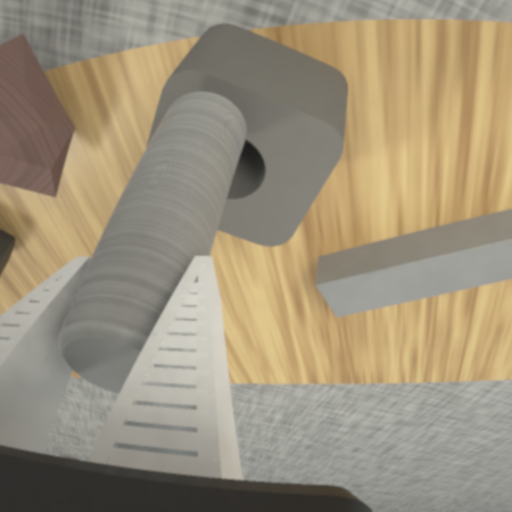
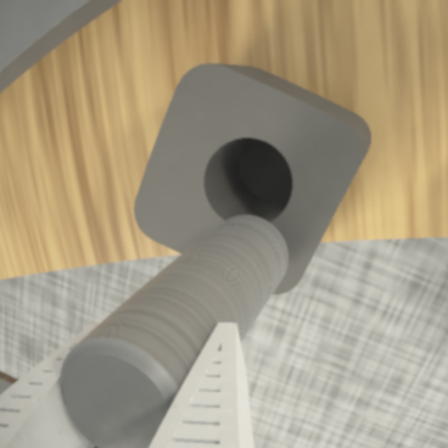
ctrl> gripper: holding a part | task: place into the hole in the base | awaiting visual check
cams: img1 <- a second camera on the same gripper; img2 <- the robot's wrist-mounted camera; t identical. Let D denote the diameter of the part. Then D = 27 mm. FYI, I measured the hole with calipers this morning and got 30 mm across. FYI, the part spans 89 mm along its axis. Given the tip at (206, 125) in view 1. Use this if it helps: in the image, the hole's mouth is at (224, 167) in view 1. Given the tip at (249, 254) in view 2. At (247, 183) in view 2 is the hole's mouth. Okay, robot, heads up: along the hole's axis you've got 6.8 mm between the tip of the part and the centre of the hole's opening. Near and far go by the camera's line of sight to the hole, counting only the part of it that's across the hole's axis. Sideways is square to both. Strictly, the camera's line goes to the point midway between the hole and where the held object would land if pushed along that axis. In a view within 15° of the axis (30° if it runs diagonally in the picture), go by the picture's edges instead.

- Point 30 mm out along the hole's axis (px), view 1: (204, 223)
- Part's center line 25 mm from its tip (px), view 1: (186, 171)
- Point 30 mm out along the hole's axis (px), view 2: (216, 204)
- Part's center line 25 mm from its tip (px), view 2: (224, 281)
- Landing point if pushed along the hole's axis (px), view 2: (254, 247)
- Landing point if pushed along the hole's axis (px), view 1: (211, 114)

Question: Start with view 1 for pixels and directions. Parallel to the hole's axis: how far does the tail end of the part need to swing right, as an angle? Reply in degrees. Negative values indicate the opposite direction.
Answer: -1

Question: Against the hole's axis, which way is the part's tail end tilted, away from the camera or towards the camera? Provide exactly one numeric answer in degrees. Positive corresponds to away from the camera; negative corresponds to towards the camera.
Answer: 0

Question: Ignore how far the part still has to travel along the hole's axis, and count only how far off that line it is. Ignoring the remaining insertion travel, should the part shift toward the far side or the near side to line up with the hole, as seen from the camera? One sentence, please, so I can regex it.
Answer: It should shift toward the far side.

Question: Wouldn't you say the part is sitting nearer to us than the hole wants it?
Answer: Yes
